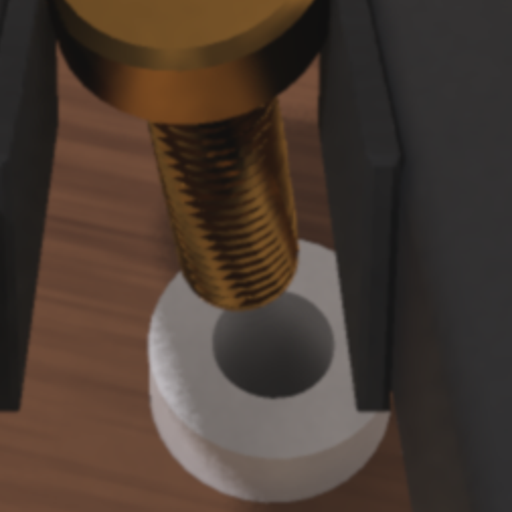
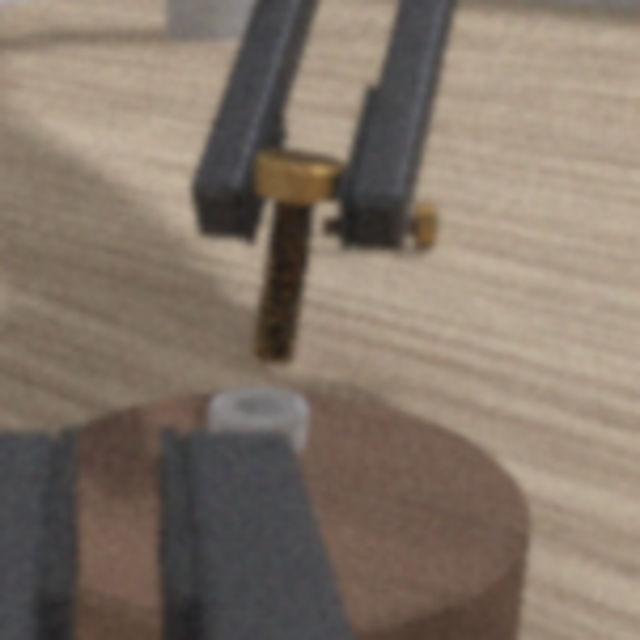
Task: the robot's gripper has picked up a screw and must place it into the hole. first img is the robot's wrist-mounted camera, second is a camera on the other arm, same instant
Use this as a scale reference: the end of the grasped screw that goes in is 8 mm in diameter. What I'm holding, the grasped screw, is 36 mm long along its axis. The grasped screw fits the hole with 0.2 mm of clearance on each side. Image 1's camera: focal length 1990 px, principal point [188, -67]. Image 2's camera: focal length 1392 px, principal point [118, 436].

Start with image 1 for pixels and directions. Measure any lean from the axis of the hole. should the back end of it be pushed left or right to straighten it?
right
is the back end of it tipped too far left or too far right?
left
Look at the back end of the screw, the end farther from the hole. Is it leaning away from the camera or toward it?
Toward it
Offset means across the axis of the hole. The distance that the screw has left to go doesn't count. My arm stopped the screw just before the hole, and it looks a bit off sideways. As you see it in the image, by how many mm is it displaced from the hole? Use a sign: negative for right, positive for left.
+2.5 mm
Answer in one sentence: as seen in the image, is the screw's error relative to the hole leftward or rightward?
Its error is leftward.
